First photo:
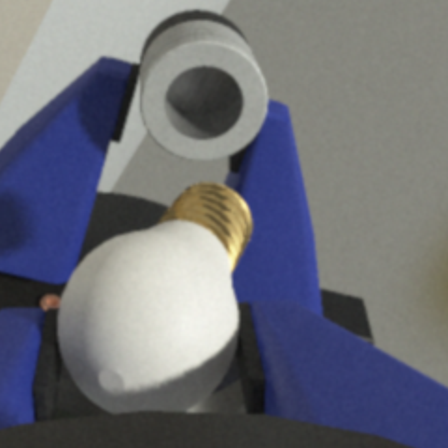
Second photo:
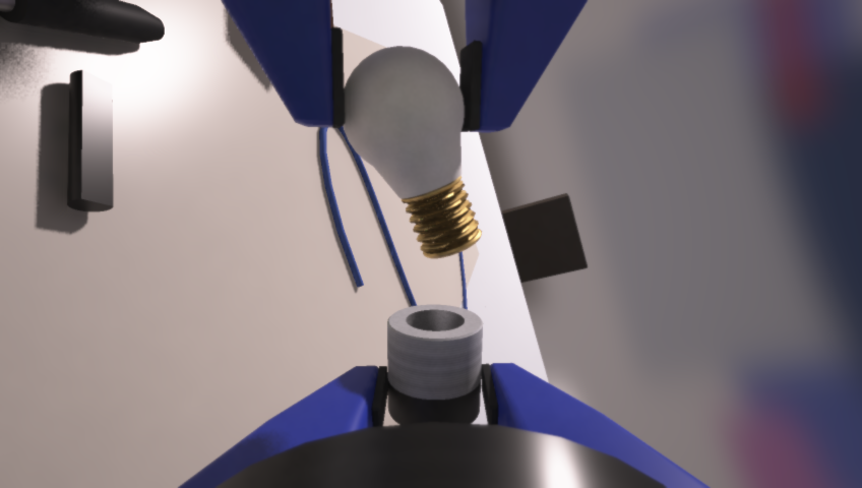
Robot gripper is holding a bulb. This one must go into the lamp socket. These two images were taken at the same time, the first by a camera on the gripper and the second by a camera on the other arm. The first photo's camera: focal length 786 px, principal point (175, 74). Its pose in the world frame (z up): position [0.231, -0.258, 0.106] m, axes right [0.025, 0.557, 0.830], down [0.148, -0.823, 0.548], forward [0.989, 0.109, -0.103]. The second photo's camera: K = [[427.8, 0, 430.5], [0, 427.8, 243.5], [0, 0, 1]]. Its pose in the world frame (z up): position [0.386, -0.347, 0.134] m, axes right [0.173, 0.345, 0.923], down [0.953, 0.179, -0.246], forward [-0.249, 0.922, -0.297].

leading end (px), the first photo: (213, 217)
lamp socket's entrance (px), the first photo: (203, 103)
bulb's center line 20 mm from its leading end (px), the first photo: (172, 283)
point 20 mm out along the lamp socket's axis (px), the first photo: (213, 147)
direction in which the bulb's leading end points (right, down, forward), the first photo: [0.34, -0.32, 0.88]
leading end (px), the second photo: (452, 244)
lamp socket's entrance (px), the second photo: (435, 319)
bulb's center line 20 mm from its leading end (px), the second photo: (419, 157)
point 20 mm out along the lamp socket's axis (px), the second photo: (436, 242)
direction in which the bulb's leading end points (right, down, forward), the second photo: [0.35, 0.89, 0.29]
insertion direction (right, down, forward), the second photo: [-0.01, 0.98, 0.19]
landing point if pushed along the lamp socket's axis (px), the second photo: (450, 338)
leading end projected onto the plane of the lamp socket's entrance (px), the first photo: (203, 161)

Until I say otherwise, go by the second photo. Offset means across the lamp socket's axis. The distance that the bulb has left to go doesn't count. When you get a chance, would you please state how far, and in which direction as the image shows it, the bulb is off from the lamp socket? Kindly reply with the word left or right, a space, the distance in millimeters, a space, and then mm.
right 3.8 mm

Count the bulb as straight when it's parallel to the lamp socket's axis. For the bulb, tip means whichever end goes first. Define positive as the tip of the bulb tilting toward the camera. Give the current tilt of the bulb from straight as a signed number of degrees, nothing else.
-8

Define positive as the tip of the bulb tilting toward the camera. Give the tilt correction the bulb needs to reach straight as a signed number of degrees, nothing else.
8

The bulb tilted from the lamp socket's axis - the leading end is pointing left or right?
right

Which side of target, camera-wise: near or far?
Near.

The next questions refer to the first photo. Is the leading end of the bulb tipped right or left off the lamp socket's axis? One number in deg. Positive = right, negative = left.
+22

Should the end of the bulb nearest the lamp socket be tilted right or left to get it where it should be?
left
